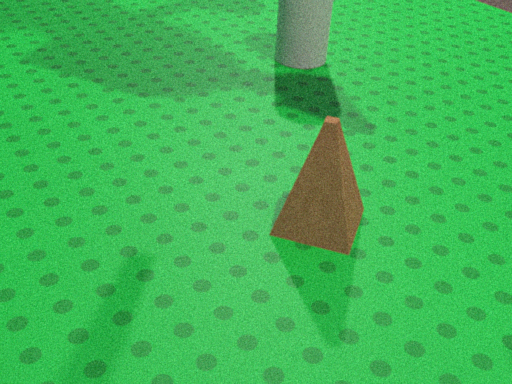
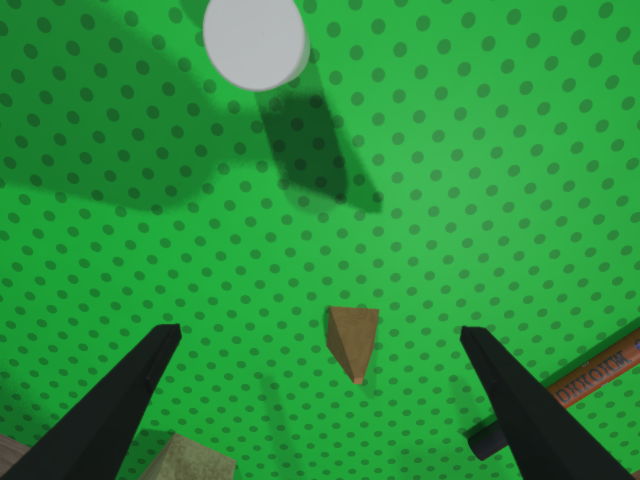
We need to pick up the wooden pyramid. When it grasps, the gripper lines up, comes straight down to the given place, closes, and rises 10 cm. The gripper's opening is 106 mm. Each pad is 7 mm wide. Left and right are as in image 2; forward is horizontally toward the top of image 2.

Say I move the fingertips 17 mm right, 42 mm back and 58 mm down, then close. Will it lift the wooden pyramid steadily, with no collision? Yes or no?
No

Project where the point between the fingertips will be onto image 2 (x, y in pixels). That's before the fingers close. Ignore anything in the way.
(350, 326)

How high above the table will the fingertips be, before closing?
23 mm

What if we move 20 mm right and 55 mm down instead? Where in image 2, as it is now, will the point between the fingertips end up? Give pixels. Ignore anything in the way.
(360, 264)

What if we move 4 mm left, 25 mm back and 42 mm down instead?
(312, 319)

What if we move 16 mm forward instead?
(320, 294)

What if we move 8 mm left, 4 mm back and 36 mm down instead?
(303, 291)
